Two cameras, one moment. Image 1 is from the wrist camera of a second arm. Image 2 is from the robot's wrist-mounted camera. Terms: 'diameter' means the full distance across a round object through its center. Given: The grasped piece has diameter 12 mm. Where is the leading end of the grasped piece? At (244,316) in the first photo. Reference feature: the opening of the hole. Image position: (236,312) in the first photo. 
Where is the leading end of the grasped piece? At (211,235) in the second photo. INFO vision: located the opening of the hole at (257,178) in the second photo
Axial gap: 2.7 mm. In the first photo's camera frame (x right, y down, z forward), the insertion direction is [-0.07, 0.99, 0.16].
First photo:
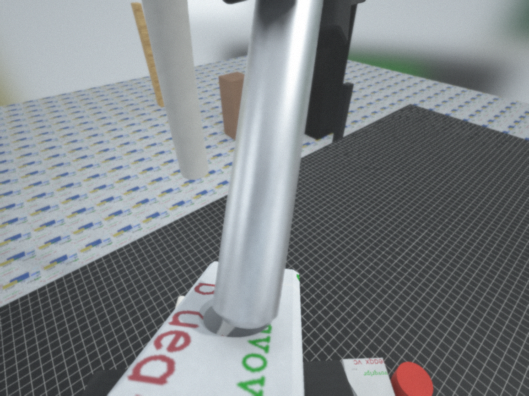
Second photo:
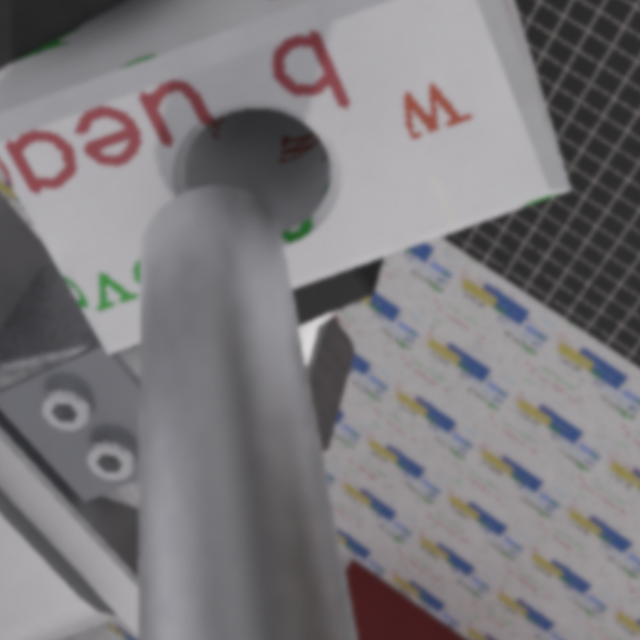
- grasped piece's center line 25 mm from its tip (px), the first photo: (263,179)
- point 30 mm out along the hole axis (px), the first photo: (244,162)
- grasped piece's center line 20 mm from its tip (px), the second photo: (224,384)
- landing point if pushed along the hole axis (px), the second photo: (215,218)
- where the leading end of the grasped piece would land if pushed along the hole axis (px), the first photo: (243,330)

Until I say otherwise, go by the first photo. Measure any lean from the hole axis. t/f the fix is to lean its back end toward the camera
true

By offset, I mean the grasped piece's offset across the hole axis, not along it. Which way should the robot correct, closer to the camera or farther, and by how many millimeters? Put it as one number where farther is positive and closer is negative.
+5 mm

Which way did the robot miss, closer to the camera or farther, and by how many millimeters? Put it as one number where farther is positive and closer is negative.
-5 mm

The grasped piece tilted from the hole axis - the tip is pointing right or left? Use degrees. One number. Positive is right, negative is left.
-4.8

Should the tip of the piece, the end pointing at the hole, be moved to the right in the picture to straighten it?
Yes
